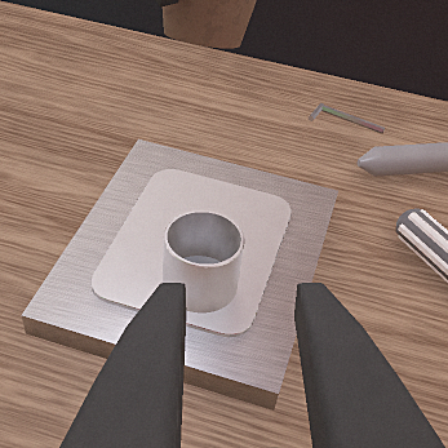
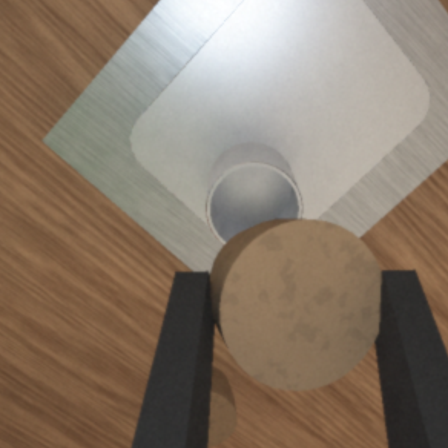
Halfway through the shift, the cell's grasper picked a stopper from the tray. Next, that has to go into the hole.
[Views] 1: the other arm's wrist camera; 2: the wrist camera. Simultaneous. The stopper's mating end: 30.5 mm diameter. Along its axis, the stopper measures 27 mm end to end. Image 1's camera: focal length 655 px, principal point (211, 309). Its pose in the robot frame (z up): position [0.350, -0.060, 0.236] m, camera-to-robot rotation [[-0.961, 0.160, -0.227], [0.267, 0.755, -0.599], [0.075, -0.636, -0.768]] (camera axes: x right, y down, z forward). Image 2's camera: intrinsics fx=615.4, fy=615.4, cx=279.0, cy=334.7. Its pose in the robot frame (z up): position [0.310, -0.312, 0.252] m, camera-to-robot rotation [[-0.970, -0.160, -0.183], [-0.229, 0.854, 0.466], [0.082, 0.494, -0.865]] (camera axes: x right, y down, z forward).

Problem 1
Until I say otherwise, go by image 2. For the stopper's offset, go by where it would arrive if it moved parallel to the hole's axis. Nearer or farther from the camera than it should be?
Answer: nearer
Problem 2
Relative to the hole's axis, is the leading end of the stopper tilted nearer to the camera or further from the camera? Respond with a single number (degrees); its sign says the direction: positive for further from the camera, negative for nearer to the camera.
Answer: 12
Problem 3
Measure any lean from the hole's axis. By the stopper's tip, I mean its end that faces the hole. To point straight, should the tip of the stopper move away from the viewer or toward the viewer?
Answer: toward
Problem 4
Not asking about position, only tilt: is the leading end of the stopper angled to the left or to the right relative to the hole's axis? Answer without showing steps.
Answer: left
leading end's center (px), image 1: (202, 38)
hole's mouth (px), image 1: (204, 237)
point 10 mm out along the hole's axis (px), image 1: (205, 219)
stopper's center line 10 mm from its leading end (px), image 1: (206, 5)
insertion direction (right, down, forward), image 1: [-0.08, 0.64, 0.77]
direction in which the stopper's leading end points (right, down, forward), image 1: [-0.15, 0.84, 0.52]
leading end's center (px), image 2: (265, 282)
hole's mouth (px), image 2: (254, 210)
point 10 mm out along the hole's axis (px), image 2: (256, 220)
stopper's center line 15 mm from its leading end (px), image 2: (285, 295)
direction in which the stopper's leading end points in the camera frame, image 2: [-0.30, -0.26, 0.92]
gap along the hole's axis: 81.9 mm
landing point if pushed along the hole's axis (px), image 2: (250, 181)
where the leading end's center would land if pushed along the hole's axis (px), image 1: (189, 222)
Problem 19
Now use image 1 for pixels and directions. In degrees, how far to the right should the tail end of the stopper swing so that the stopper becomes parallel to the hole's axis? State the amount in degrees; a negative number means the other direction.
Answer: -4
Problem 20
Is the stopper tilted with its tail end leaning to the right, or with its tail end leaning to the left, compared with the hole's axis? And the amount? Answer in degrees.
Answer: 4° right
